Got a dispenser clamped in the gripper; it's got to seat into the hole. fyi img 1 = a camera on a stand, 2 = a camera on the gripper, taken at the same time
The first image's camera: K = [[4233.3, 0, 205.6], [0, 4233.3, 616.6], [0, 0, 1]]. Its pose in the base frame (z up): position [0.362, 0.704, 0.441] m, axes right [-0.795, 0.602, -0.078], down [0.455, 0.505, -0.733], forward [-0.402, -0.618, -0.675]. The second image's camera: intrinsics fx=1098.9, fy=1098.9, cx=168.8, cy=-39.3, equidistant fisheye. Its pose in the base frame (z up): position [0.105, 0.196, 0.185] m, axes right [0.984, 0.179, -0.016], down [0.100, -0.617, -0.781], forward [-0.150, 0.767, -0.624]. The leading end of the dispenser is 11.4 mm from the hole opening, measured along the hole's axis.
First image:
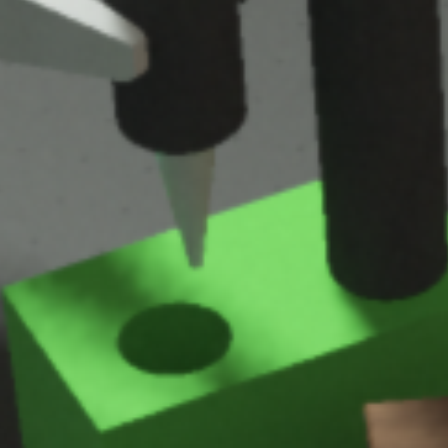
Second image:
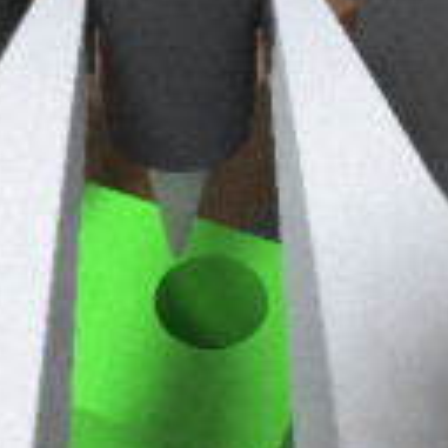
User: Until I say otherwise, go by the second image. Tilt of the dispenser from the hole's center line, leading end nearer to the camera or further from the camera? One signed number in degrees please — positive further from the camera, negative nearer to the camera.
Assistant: -1

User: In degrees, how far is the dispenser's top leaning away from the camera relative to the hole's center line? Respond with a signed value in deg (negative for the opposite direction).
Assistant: 1

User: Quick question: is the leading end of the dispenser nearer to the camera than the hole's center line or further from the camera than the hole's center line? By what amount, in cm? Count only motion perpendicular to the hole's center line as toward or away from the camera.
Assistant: 0.09 cm further

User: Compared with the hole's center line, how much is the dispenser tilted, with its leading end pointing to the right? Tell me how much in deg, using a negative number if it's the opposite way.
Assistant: -1

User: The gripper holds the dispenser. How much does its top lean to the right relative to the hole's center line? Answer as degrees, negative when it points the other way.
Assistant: 1
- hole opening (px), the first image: x=174, y=338
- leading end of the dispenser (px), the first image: x=196, y=264
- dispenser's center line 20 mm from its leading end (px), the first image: x=185, y=158
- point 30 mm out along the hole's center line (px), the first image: x=157, y=177
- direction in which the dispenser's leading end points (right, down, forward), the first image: [0.07, 0.72, 0.69]
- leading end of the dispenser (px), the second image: x=177, y=252
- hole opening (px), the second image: x=211, y=300
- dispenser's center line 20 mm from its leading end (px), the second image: x=178, y=160
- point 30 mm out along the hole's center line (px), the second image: x=214, y=174
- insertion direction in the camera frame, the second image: [0.02, 0.78, 0.62]
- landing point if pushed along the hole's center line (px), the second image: x=178, y=295
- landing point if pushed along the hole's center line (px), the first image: x=202, y=324
